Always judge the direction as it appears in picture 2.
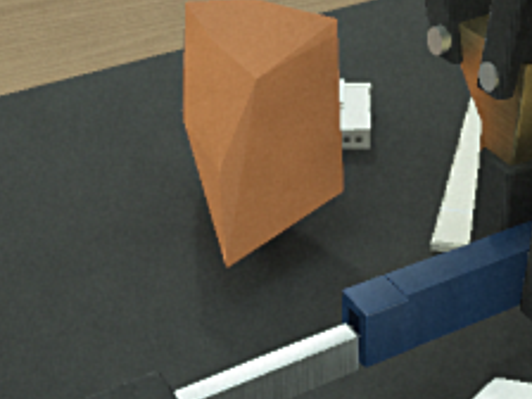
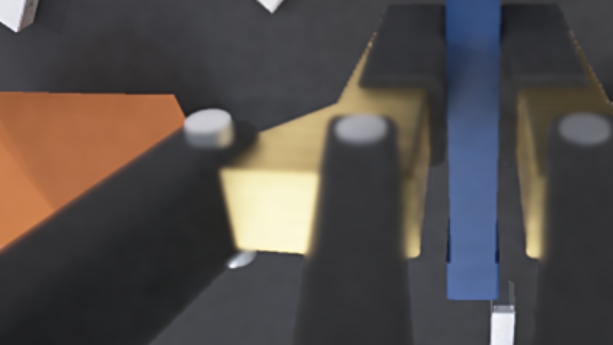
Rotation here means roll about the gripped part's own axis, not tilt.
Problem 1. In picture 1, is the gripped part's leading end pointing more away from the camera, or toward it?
Toward
